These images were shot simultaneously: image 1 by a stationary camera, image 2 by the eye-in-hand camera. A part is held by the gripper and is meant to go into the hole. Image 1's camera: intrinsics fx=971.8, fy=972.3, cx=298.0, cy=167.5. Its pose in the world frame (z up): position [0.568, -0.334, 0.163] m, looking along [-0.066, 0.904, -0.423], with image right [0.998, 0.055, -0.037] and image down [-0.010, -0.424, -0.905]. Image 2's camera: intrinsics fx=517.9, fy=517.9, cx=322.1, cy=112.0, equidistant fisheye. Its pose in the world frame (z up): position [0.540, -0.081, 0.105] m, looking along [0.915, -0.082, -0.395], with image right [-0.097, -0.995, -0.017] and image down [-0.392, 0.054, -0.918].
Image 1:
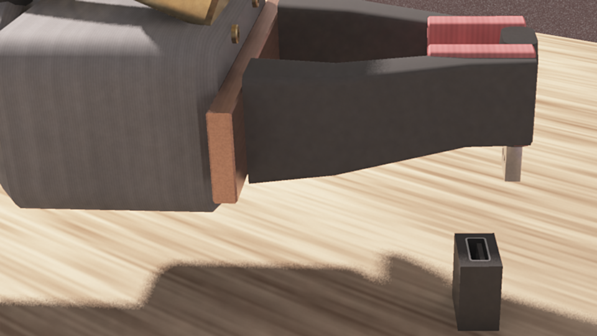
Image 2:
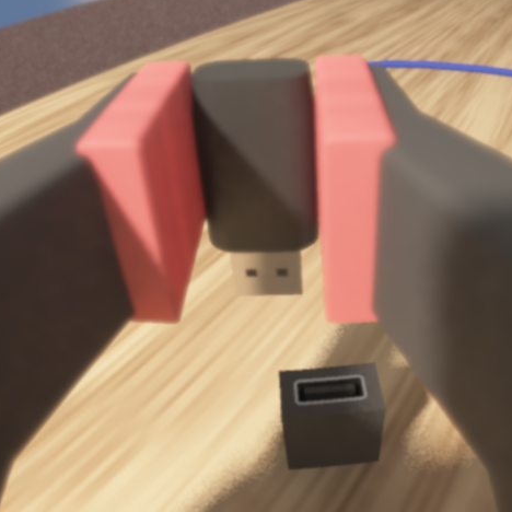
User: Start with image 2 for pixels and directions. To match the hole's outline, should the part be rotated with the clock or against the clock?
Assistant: against
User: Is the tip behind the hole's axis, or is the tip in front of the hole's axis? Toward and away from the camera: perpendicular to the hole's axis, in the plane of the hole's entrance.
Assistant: Behind
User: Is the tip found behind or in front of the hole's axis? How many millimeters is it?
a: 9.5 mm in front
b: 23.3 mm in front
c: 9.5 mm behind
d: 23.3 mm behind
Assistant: c
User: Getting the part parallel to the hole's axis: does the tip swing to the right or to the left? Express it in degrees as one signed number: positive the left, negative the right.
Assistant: 0.0
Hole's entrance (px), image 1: (477, 249)
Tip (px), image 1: (510, 173)
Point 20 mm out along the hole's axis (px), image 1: (480, 186)
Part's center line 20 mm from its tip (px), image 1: (514, 108)
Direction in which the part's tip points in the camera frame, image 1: [0.04, 0.91, 0.42]
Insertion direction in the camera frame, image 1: [0.04, 0.91, 0.42]
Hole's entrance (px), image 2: (330, 389)
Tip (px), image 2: (269, 288)
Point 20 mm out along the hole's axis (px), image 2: (329, 320)
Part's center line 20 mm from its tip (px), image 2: (260, 195)
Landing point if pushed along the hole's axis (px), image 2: (277, 356)
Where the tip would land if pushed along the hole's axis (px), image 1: (507, 232)
